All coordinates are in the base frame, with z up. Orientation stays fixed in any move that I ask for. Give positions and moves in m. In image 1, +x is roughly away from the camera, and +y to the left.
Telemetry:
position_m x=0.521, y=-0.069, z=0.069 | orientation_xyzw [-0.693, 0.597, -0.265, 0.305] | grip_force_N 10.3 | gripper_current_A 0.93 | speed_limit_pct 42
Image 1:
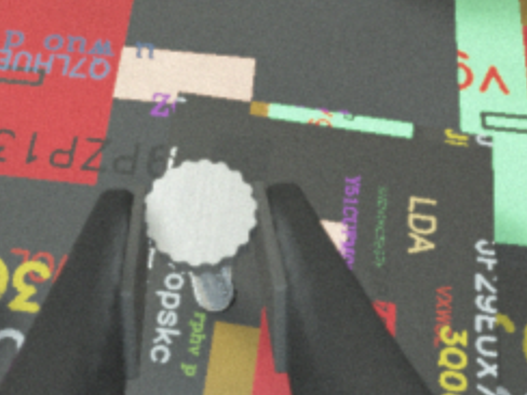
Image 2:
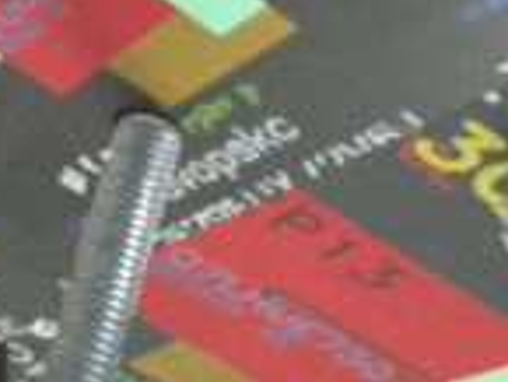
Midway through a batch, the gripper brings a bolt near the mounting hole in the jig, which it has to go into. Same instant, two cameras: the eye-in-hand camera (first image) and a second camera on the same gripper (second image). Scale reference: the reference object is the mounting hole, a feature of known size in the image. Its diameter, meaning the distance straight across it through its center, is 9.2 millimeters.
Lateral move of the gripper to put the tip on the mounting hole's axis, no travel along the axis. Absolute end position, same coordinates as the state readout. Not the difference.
x=0.521, y=-0.069, z=0.069
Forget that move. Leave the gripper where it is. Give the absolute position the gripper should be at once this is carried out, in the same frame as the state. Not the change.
x=0.521, y=-0.069, z=0.069
